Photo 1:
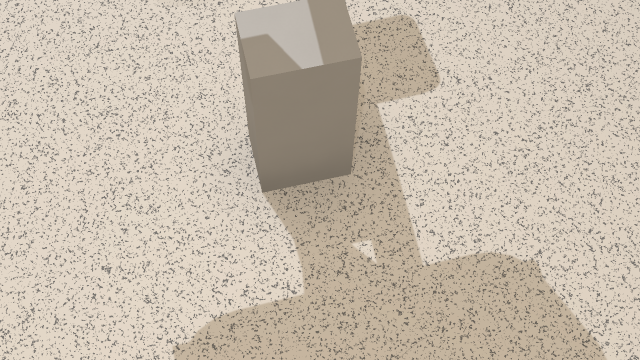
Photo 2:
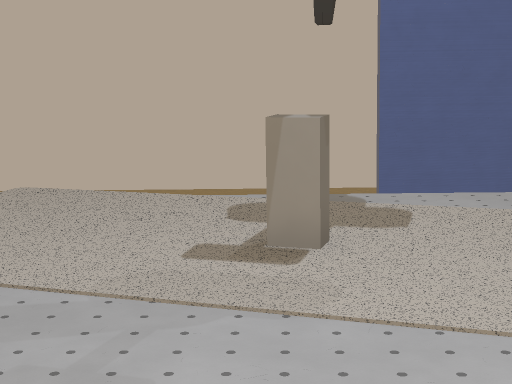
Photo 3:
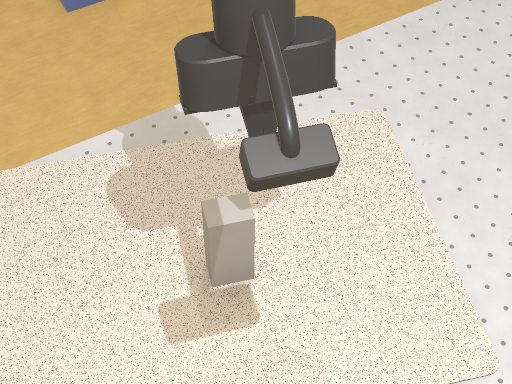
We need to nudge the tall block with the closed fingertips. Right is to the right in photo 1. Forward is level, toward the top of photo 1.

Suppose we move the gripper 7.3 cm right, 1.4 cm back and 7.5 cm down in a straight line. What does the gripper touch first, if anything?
Nothing
